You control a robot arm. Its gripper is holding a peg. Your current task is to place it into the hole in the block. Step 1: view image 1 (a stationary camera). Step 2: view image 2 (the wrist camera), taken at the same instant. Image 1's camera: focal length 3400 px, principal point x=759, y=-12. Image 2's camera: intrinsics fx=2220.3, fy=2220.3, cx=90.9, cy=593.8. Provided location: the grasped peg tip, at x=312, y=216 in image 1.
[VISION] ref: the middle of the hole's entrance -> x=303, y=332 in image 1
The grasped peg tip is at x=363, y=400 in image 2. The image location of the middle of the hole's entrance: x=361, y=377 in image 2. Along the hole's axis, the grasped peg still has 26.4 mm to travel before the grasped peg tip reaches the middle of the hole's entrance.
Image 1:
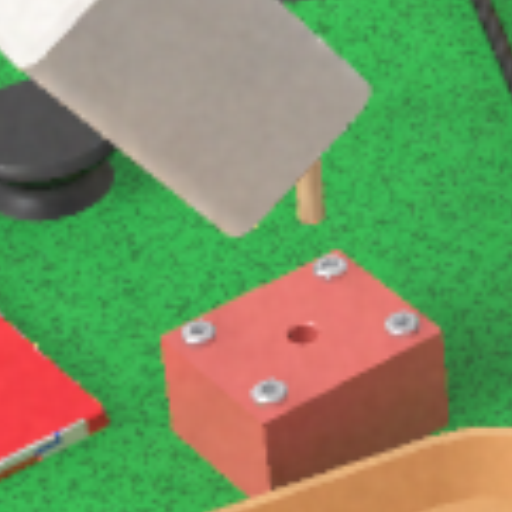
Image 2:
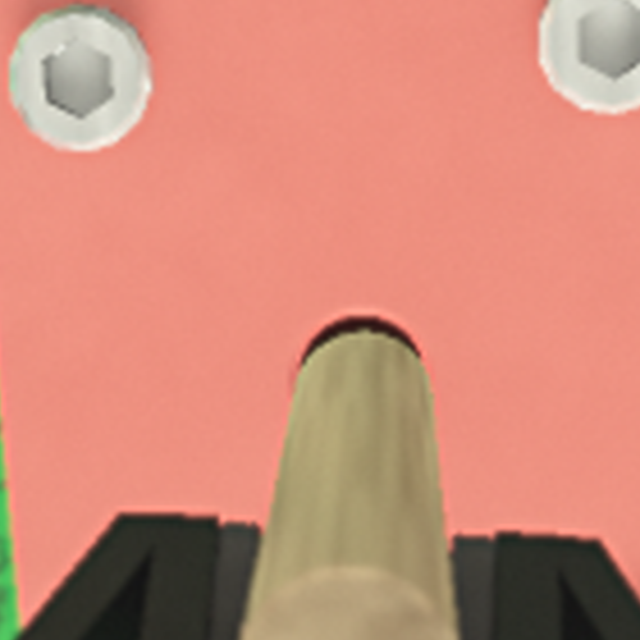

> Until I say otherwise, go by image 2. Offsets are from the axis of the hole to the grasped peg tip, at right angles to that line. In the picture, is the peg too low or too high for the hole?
It's too high in the picture.
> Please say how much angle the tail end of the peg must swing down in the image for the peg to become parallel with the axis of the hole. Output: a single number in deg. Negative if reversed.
0
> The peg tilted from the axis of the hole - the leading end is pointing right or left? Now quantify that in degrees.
0°
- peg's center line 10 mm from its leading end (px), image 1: x=308, y=174
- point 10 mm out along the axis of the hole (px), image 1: x=299, y=292
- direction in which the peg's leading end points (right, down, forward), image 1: [0.01, 0.84, 0.54]
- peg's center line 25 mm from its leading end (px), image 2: x=352, y=593
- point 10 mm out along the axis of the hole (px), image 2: x=358, y=421
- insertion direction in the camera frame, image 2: [0.13, -0.28, 0.95]
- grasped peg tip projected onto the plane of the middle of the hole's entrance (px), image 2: x=369, y=289
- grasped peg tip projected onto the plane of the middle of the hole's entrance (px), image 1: x=323, y=325
